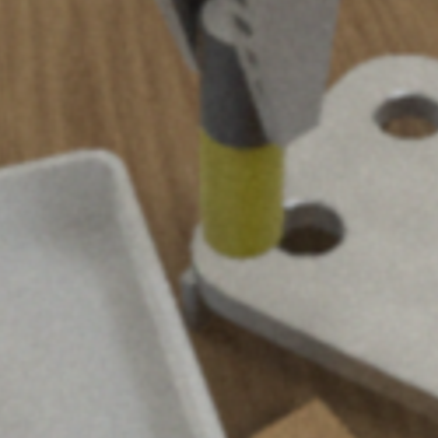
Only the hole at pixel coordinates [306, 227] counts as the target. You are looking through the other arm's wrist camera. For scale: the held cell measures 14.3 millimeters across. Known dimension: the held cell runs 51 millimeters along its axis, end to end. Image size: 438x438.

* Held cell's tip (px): x=241, y=229
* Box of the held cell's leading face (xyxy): [201, 199, 282, 261]
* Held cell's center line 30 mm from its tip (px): x=243, y=110
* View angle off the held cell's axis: 40°
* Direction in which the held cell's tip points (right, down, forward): [-0.07, 0.66, 0.74]
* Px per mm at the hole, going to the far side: 3.7
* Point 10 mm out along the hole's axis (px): x=305, y=189
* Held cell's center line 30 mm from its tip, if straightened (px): x=232, y=98
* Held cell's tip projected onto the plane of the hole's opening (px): x=245, y=289

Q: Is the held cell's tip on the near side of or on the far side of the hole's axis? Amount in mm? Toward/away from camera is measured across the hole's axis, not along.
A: Near side, 15.2 mm

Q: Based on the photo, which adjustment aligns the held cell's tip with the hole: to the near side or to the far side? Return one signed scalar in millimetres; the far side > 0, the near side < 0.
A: +15.2

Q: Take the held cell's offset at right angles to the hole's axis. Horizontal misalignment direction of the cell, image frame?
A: left

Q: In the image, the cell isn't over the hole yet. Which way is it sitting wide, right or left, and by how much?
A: Left, 11.9 mm

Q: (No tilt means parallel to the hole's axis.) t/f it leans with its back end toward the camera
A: true

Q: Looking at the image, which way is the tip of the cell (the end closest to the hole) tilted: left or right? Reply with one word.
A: left

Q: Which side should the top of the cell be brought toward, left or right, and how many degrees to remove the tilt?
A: Left, 3°
